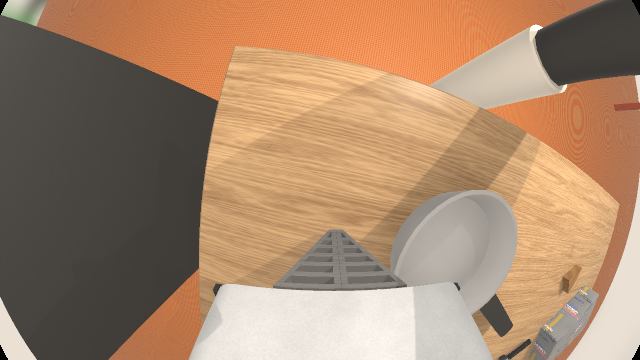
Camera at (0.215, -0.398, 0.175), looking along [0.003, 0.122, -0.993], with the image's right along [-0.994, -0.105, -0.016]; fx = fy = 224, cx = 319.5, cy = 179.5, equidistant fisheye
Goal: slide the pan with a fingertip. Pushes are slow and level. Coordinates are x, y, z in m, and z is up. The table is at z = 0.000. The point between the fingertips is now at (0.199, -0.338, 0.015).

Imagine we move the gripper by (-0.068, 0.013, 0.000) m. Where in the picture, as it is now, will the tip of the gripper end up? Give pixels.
(414, 254)

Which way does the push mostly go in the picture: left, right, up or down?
right

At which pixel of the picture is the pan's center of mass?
(456, 261)

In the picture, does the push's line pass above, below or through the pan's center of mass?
Through it

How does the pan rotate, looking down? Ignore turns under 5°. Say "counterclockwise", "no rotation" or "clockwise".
no rotation
